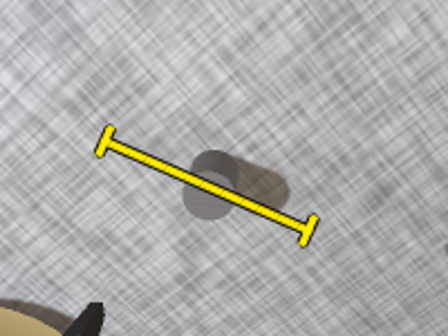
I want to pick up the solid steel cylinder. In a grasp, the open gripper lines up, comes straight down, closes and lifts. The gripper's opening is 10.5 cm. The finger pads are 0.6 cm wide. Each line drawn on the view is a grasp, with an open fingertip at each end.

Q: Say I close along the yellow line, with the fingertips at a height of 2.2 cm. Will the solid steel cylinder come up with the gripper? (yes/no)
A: yes
